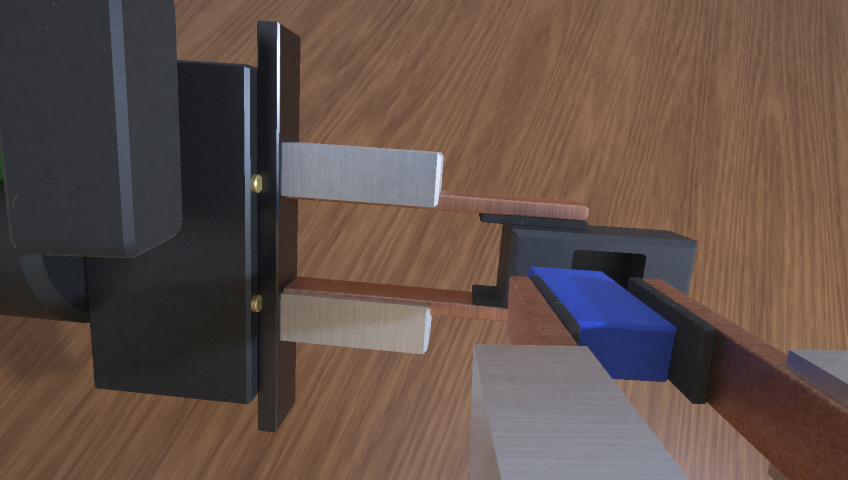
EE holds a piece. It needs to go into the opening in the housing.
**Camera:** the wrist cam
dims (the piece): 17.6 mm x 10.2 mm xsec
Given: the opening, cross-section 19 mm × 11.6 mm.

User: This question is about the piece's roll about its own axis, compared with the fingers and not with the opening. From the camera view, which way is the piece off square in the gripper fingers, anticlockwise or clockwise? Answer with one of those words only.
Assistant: clockwise
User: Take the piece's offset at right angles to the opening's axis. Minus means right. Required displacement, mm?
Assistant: -14.7 mm
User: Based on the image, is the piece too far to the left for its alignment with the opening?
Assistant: Yes
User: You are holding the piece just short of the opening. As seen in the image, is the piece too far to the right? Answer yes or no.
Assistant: No
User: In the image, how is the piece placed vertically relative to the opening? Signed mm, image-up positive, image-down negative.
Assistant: -0.6 mm
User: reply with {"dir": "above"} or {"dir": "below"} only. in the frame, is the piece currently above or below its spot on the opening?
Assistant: {"dir": "below"}
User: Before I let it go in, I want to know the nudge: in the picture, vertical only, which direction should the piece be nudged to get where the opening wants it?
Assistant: Up
